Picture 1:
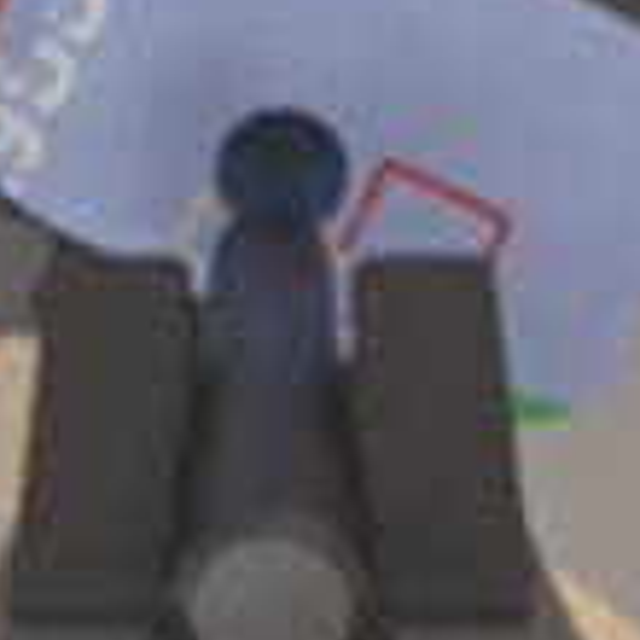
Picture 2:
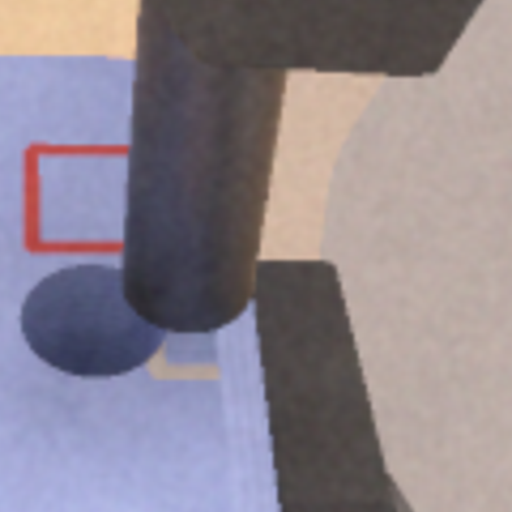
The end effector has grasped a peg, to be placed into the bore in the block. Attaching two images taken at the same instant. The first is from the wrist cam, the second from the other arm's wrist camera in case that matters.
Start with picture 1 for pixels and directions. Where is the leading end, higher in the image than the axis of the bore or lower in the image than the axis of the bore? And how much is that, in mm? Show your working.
Leading end at (271,265), bore at (281,174)
Gap along the axis ≈ 0.2 mm
Pushed straight in, it lands at (271,264)
Its miss has a component of 90.2 px down in the image
Scale that way ≈ 22.19 px/mm
Offset = 90.2 / 22.19 = 4.1 mm
Final answer: 4.1 mm lower
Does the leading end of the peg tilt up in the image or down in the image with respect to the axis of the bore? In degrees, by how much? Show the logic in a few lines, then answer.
Leading end at (271,265)
30 mm back along its center line: (271,497)
If it were straight, that would be at (270,512)
The difference has a component of 14.3 px up in the image
At about 30.26 px/mm, that's 14.3 / 30.26 = 0.5 mm
Its back end leans asin(0.5 / 30) = 1° that way, so its leading end points down in the image
Final answer: 1 degree down
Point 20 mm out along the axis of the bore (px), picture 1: (283,297)
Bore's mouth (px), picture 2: (93,319)
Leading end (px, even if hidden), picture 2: (185,291)
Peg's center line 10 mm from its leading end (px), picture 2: (205,114)
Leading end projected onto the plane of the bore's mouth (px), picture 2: (185,294)
